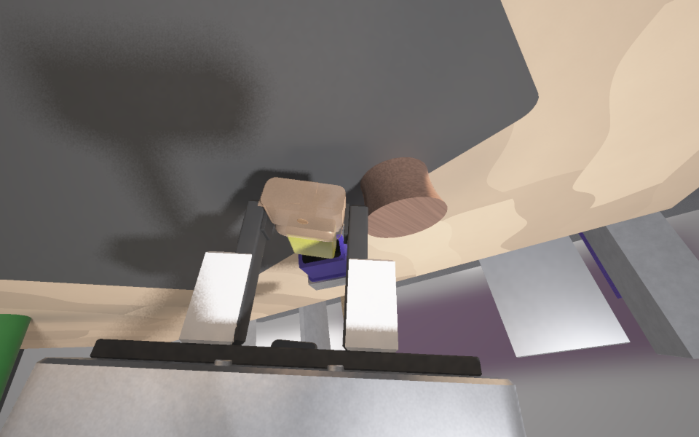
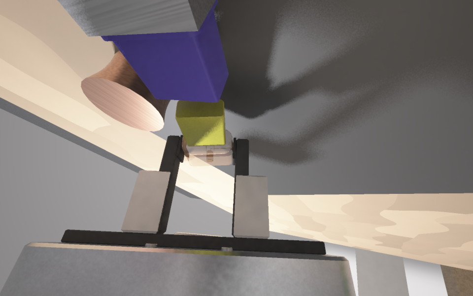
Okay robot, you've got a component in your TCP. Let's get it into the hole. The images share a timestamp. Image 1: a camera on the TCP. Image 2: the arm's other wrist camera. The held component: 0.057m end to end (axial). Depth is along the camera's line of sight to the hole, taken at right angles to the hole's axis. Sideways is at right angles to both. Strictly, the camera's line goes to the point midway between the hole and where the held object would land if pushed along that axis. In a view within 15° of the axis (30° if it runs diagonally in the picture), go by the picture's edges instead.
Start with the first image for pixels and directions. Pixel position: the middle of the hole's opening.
(320, 250)
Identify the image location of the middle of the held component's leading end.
(315, 247)
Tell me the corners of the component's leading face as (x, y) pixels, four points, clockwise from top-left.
(298, 236), (335, 241), (332, 258), (294, 253)
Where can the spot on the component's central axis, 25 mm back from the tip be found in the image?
(311, 229)
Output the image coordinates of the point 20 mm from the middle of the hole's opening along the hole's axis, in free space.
(311, 239)
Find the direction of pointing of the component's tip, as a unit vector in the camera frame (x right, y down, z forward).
[-0.03, 0.47, 0.88]
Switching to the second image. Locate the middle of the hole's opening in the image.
(191, 85)
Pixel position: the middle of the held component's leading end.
(199, 108)
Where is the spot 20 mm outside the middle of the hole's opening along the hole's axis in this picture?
(205, 115)
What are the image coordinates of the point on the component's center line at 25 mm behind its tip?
(206, 134)
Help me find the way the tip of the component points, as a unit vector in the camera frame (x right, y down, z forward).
[0.03, -0.47, -0.88]
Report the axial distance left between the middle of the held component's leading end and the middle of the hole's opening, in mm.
12.2
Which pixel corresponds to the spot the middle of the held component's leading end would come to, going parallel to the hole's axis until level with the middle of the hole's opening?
(190, 89)
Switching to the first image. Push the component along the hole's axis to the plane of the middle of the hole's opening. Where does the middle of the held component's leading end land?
(320, 254)
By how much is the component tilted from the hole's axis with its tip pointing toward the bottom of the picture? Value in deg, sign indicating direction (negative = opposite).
+1
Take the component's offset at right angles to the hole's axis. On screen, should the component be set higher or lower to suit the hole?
higher
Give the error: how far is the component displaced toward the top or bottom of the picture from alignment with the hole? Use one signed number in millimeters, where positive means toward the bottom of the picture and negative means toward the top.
+2.2 mm
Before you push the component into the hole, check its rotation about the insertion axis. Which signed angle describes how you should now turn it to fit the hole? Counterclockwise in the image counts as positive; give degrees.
+16°
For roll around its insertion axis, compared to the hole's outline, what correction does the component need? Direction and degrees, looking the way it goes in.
Counterclockwise 16°
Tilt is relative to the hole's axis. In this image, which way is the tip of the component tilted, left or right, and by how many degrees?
Left, 11 degrees
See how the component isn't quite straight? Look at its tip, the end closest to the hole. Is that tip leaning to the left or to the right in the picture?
Left
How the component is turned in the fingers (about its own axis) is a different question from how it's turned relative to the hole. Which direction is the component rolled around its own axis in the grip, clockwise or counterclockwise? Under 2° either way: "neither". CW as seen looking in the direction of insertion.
clockwise
